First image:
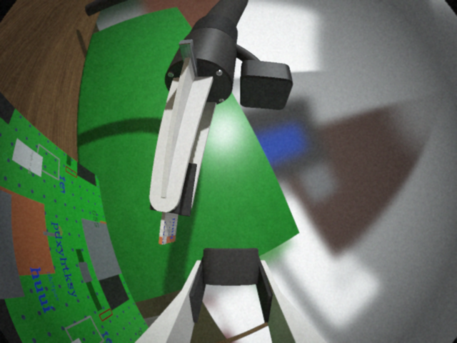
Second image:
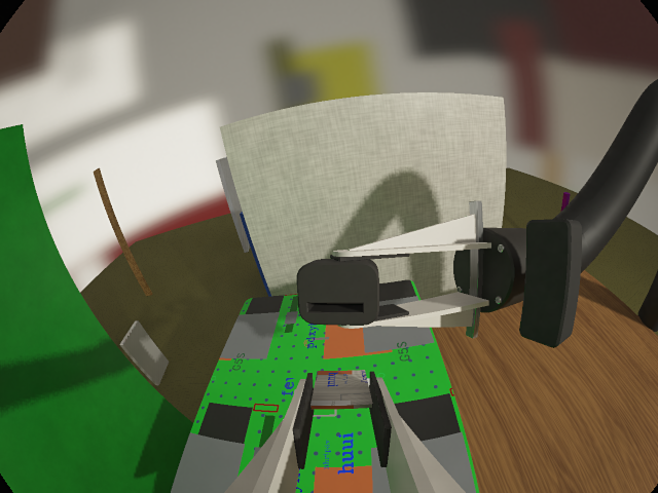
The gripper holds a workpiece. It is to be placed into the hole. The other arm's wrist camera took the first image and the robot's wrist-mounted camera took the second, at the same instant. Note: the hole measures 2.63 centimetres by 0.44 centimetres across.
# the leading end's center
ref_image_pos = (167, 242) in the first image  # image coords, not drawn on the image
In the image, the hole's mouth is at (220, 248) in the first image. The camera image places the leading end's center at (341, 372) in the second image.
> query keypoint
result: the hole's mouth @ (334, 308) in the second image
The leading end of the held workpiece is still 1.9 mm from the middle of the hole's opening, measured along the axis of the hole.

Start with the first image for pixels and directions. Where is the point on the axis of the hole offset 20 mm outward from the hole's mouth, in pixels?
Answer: (221, 217)
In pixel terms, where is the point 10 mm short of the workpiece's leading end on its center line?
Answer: (169, 227)
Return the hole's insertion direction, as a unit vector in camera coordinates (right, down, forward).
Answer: [0.00, 0.91, -0.41]
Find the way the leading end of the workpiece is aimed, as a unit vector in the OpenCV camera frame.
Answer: [-0.09, 0.96, -0.27]
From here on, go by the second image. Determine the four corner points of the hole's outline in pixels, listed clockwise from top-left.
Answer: (307, 303), (362, 303), (362, 312), (308, 311)
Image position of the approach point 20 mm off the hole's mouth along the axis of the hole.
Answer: (326, 322)
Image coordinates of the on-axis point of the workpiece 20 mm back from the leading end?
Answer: (341, 392)
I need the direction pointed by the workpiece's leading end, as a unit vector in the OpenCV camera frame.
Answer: [0.02, 0.01, 1.00]
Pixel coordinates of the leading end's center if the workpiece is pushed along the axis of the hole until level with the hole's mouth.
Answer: (341, 370)
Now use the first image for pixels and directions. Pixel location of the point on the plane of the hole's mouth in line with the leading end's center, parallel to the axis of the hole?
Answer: (167, 245)
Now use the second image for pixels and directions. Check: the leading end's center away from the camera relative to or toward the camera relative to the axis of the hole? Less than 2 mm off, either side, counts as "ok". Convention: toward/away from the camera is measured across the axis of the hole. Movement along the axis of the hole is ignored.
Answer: away
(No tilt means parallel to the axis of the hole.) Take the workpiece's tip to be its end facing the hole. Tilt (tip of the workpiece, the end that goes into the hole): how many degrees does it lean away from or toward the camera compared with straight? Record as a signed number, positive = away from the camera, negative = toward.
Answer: 8°
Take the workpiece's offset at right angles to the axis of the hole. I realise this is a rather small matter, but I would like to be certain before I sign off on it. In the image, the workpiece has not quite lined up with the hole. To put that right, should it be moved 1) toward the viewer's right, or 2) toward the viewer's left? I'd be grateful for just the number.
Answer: 2
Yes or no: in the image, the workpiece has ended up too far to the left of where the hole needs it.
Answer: No
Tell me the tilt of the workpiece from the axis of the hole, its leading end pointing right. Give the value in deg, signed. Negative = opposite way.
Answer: -6
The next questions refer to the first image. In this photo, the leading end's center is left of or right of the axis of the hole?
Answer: left
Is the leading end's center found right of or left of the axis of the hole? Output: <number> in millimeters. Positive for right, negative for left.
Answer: -34
